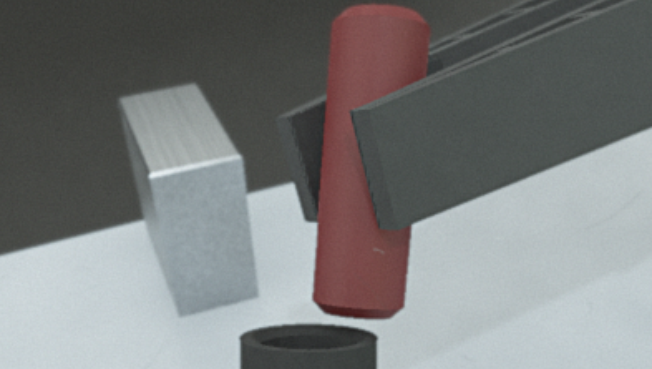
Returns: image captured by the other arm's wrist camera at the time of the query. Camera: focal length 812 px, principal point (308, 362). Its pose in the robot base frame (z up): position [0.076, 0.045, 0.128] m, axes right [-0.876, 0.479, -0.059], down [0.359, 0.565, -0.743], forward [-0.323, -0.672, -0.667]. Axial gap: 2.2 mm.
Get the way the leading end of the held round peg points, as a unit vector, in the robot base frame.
[0.36, 0.40, -0.85]
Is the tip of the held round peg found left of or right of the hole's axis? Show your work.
Leading end at (357, 314), hole at (308, 336)
Gap along the axis ≈ 2.2 mm
Pushed straight in, it lands at (356, 330)
Its miss has a component of 48.3 px right
Scale that way ≈ 7.35 px/mm
Offset = 48.3 / 7.35 = 6.6 mm
Answer: right
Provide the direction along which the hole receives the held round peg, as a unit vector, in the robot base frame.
[0.27, 0.39, -0.88]
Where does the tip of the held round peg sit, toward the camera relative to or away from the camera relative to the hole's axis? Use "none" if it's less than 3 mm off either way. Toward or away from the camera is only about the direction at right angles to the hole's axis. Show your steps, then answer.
Leading end at (357, 314), hole at (308, 336)
Gap along the axis ≈ 2.2 mm
Pushed straight in, it lands at (356, 330)
Its miss has a component of 7.0 px away from the camera
Scale that way ≈ 1.49 px/mm
Offset = 7.0 / 1.49 = 4.7 mm
Answer: away
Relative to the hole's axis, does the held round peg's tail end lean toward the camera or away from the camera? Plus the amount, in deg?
away, 3 deg
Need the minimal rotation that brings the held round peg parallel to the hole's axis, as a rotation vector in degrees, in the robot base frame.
[-1, 5, 2]
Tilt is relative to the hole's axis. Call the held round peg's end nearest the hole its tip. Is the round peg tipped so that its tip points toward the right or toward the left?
Its tip points toward the left.
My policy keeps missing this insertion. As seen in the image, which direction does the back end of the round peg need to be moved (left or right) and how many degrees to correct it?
Left, 4 degrees
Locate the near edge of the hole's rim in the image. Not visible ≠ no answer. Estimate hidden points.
(306, 347)
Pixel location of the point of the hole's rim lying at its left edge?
(259, 336)
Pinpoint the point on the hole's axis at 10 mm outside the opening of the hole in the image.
(308, 261)
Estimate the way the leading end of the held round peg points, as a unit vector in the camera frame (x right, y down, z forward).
[-0.07, 0.98, 0.18]
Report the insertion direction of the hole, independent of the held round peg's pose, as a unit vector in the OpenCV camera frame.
[0.00, 0.97, 0.24]
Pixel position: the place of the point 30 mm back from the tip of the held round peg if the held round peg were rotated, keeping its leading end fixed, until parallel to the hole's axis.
(360, 85)
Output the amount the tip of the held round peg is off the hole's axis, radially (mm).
8.1 mm
